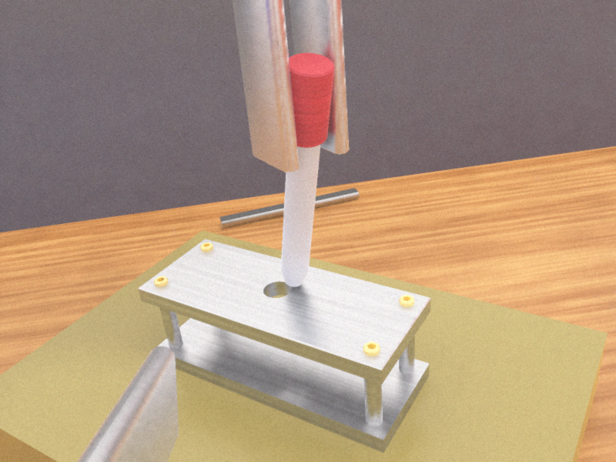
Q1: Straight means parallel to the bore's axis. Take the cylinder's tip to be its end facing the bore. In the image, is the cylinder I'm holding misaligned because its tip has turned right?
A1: No
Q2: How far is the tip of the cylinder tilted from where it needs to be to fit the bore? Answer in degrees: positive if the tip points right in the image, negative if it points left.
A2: -7°
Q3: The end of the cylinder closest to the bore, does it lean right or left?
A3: It leans left.
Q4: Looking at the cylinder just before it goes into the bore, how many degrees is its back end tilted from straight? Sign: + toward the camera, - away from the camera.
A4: +13°
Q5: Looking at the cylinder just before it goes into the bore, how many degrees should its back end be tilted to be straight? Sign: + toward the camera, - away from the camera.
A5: -13°
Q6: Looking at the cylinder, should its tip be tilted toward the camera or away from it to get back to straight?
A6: toward
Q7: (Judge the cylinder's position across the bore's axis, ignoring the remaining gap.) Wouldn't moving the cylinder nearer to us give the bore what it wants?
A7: Yes
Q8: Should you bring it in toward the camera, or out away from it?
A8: In toward the camera
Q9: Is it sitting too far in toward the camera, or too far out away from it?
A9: Too far out away from it
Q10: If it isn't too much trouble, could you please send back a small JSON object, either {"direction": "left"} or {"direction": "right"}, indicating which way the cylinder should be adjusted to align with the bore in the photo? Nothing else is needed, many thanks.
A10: {"direction": "left"}
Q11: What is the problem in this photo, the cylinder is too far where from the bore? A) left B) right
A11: B
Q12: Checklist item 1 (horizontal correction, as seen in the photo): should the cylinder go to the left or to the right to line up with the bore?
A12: Left
